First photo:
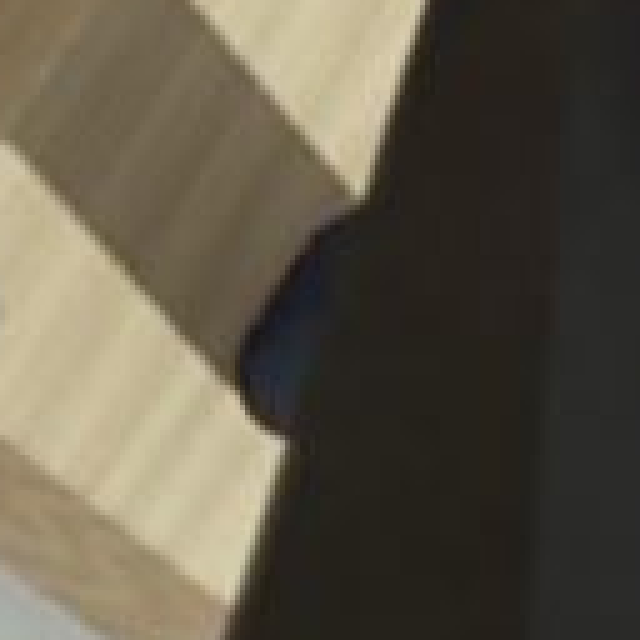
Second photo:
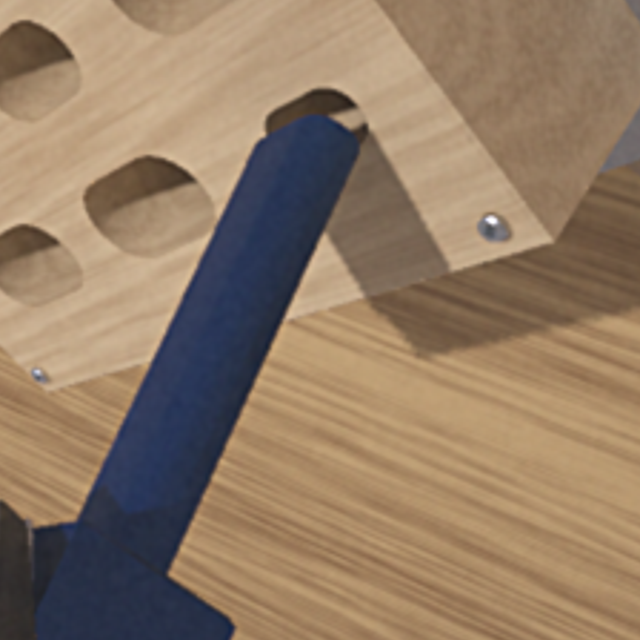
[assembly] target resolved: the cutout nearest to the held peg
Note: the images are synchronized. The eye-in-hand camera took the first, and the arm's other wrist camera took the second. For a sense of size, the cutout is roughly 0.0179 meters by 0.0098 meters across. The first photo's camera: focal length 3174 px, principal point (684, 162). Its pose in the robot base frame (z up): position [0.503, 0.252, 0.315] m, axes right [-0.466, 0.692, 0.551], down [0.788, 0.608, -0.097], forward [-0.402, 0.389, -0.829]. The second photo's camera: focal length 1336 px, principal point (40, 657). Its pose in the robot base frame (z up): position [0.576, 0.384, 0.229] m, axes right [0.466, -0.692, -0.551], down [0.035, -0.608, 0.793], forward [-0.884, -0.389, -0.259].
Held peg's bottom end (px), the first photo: (338, 319)
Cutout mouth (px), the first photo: (324, 329)
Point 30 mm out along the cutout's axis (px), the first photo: (533, 304)
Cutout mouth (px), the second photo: (314, 128)
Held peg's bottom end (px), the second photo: (305, 151)
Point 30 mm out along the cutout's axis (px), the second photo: (198, 290)
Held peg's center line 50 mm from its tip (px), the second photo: (155, 471)
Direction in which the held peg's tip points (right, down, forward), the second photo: [0.42, -0.88, 0.21]
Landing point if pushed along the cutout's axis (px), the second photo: (318, 133)
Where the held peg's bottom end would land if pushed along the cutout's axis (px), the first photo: (316, 321)

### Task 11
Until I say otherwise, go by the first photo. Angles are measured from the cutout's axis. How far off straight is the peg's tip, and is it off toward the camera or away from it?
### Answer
8.0°, away from the camera

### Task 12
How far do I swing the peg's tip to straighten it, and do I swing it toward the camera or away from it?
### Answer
8.0°, toward the camera

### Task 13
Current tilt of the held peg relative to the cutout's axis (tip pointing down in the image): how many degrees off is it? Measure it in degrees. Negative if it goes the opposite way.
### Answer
5.4

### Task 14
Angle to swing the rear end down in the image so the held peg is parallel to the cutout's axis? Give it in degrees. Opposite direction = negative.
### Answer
5.4

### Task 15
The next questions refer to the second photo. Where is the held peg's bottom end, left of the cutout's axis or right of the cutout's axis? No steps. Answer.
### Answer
Right
